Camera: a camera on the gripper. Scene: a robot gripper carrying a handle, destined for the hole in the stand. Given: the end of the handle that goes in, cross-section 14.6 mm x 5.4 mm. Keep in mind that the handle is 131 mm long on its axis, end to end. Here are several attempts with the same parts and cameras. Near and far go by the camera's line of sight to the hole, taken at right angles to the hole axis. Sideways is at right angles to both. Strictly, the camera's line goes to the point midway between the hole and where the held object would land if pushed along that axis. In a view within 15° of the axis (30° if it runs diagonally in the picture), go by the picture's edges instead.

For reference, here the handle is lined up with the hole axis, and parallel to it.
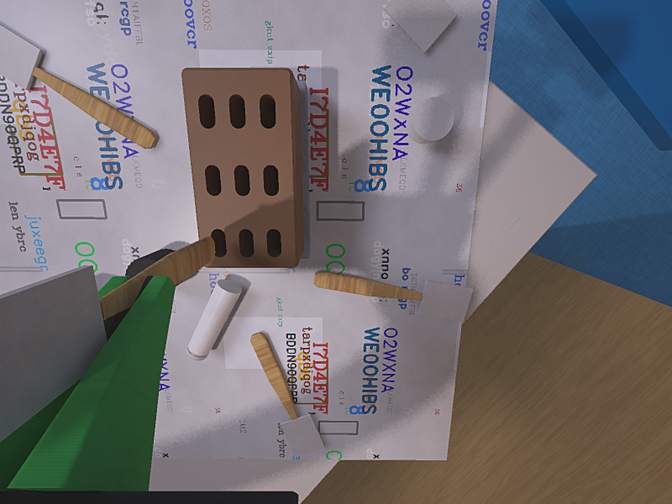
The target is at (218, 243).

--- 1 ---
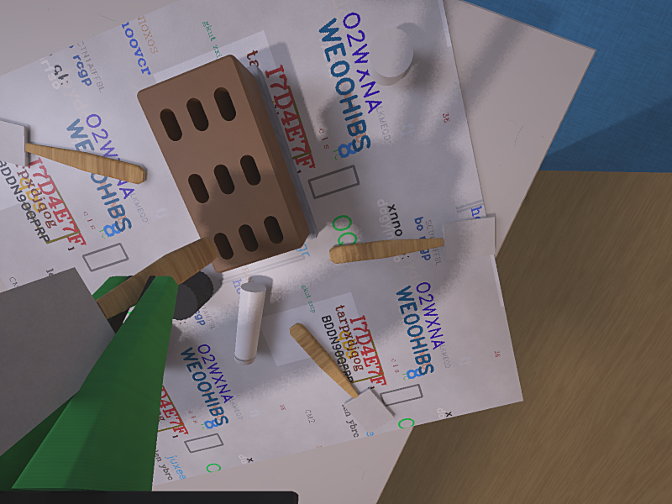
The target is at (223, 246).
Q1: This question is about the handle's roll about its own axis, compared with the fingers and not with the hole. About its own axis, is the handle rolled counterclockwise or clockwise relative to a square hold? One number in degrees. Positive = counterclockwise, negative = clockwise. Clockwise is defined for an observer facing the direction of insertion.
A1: 21
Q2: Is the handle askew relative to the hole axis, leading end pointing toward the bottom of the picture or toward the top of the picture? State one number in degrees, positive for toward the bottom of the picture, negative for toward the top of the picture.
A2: 0
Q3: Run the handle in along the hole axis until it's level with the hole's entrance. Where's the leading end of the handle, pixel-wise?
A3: (221, 241)
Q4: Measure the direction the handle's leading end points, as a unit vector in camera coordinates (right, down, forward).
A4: [0.00, -0.23, 0.97]

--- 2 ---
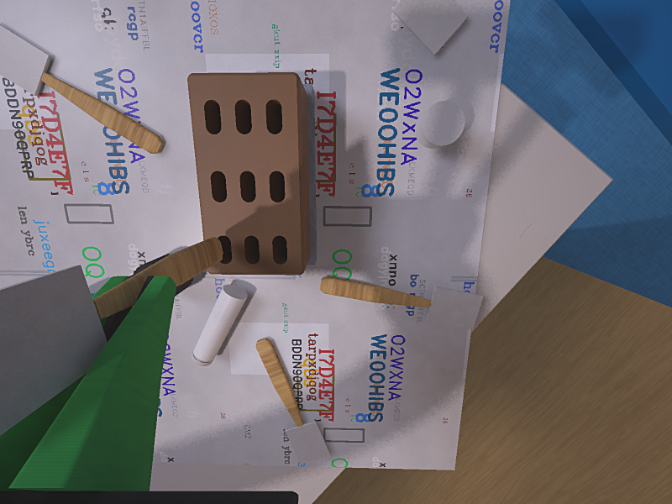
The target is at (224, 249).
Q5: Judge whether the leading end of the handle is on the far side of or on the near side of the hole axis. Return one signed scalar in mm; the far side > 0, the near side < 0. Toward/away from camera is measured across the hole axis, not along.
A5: -1.7
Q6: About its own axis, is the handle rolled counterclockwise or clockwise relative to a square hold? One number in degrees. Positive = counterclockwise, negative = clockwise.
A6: 9
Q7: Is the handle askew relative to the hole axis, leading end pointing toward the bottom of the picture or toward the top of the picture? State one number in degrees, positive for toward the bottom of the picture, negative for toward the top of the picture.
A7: 1
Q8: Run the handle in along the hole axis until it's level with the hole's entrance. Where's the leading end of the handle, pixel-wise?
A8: (224, 244)
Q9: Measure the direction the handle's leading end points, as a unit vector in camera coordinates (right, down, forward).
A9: [0.06, -0.23, 0.97]

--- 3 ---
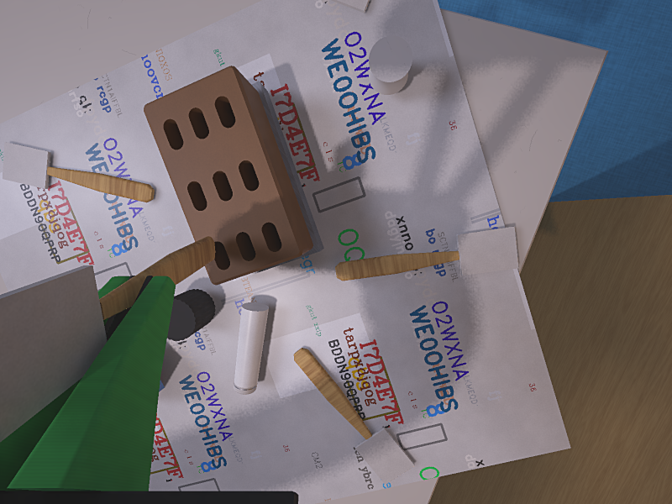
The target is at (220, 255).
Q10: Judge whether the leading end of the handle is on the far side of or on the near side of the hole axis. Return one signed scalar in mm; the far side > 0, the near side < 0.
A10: 0.6
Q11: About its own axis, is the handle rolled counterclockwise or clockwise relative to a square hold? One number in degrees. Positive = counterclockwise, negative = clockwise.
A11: 0
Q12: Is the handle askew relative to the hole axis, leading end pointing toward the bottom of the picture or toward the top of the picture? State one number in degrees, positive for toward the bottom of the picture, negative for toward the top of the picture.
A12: -8
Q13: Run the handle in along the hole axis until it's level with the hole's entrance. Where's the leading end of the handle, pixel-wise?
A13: (216, 246)
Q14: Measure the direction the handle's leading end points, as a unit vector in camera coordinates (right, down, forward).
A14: [0.00, -0.23, 0.97]

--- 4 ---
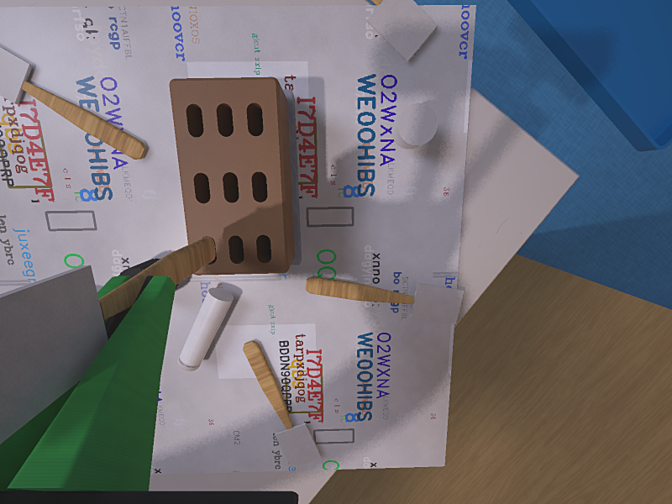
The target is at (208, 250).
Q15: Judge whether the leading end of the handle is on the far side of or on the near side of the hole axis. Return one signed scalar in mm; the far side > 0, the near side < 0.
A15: -7.6
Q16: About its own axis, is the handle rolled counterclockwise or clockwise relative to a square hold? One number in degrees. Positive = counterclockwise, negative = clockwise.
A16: 2
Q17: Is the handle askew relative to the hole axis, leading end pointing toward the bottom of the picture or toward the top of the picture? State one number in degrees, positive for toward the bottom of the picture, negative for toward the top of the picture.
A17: -1
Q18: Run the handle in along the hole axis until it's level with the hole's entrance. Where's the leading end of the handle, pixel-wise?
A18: (218, 243)
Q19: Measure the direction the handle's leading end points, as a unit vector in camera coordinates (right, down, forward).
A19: [0.00, -0.23, 0.97]

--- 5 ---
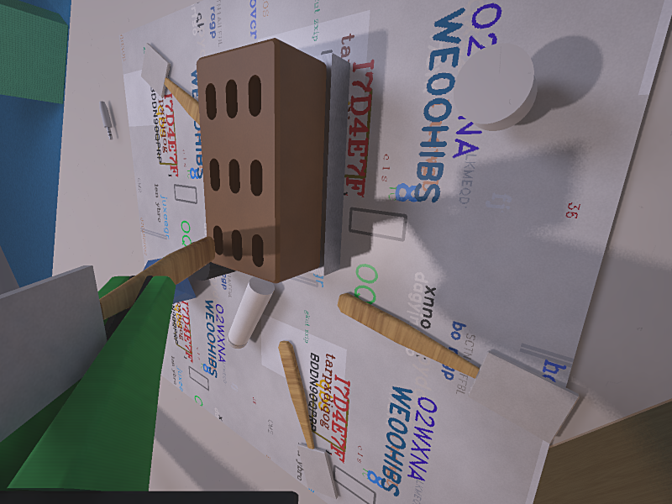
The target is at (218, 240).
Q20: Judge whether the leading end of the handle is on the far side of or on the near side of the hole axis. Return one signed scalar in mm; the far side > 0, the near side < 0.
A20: 1.0
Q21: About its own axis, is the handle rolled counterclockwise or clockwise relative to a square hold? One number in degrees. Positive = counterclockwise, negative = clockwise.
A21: 0
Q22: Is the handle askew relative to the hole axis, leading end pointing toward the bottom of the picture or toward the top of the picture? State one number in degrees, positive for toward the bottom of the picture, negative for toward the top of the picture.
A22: -8
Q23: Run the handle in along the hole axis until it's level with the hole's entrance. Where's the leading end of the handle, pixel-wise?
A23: (218, 245)
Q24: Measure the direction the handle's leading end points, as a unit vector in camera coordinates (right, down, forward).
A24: [0.00, -0.23, 0.97]

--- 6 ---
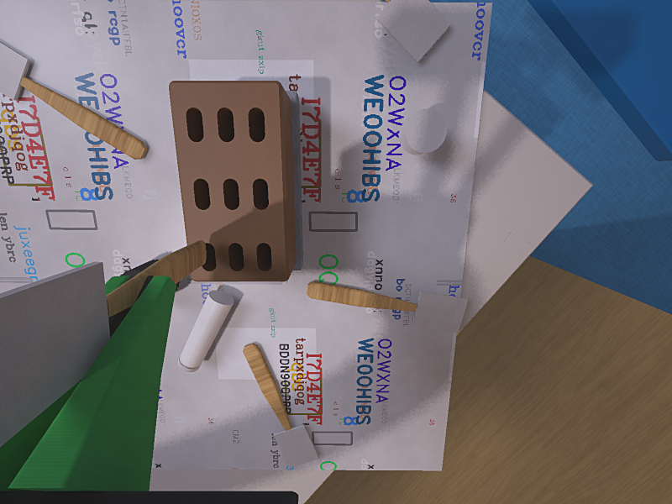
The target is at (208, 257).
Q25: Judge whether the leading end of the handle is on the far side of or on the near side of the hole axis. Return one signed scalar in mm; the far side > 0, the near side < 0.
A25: -2.9
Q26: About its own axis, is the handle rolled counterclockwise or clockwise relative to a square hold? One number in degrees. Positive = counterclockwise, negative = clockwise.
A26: -3
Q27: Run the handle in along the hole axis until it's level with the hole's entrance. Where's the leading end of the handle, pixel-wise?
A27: (207, 248)
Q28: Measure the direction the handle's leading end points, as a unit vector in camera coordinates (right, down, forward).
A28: [-0.08, -0.20, 0.98]

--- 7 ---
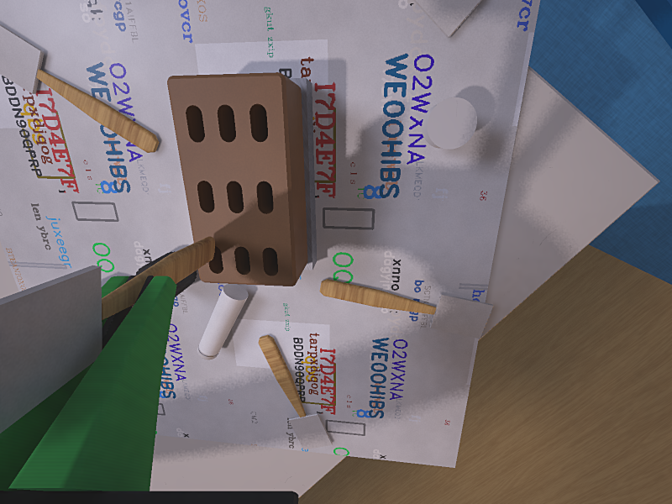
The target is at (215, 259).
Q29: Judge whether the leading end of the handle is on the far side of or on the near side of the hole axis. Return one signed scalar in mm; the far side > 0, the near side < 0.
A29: -5.3
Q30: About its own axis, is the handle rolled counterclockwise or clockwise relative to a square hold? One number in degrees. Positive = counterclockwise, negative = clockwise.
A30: -9
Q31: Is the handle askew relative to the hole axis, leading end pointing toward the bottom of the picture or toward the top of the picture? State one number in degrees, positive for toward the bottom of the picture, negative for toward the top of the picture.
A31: 1
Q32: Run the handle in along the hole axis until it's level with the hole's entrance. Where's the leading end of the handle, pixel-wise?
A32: (213, 246)
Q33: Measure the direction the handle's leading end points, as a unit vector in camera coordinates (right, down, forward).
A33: [0.00, -0.23, 0.97]
